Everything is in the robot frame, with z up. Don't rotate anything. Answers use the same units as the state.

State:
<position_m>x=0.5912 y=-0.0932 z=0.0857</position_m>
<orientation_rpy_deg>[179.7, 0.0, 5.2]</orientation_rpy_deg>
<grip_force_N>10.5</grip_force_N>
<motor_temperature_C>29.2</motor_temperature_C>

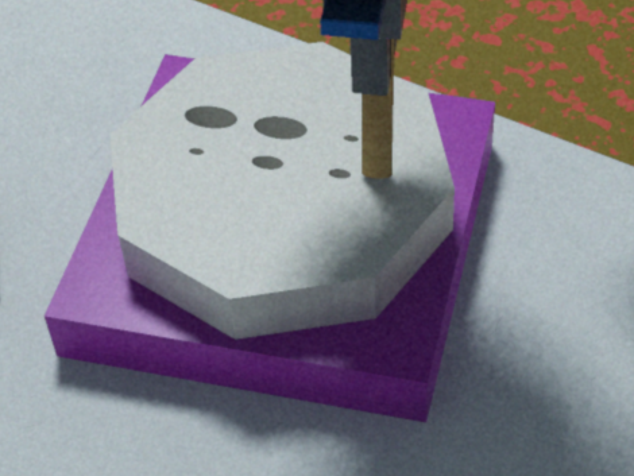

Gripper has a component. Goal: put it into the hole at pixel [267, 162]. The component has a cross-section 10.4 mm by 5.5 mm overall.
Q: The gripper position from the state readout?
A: x=0.5912 y=-0.0932 z=0.0857
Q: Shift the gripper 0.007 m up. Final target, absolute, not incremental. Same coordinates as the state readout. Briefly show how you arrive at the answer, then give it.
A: Now at x=0.5912 y=-0.0932 z=0.0857
Move by x=0.0000 y=0.0000 z=0.0070
x: 0.5912 + 0.0000 = 0.5912
y: -0.0932 + 0.0000 = -0.0932
z: 0.0857 + 0.0070 = 0.0927
Answer: x=0.5912 y=-0.0932 z=0.0927
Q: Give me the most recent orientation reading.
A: [179.7, 0.0, 5.2]
